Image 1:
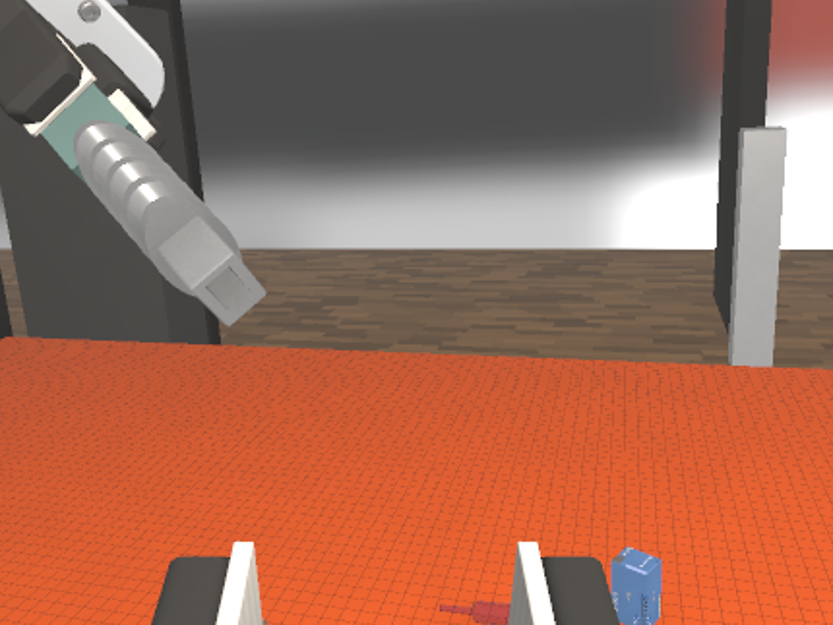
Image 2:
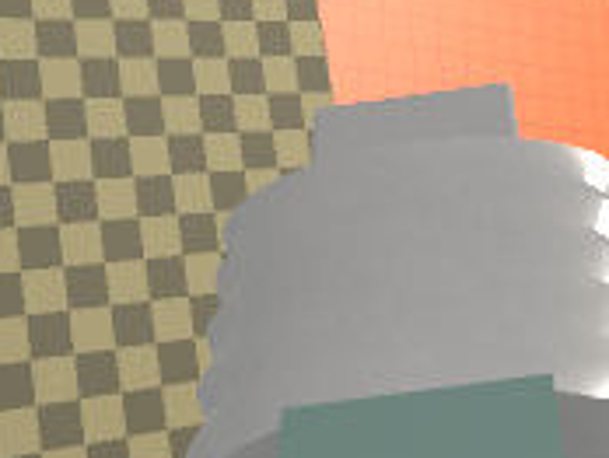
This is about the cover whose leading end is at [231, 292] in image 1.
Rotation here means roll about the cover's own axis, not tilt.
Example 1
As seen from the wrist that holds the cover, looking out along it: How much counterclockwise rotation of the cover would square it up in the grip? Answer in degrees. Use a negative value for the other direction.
-8
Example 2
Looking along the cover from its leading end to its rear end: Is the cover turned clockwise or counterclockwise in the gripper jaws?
Clockwise
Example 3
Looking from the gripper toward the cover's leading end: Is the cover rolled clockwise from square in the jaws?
No
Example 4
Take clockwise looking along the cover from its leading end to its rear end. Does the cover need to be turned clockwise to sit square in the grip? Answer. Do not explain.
No
